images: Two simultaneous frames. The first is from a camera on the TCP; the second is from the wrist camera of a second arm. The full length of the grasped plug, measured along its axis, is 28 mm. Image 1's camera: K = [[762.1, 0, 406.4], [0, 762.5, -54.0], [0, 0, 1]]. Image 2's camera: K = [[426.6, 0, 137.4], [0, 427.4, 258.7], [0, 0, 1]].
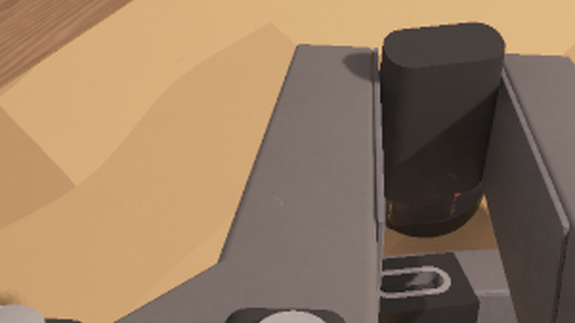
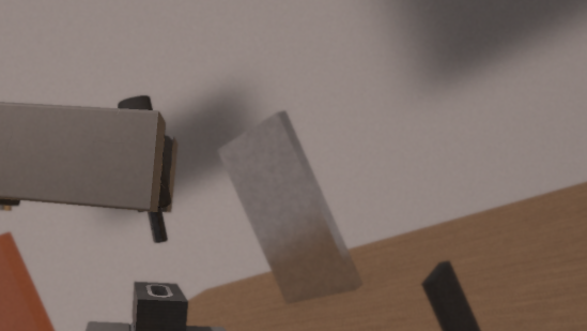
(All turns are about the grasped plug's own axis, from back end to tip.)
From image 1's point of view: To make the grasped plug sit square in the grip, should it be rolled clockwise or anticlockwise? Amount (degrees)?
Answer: Clockwise, 14 degrees

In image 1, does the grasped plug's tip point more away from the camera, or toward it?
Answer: Away
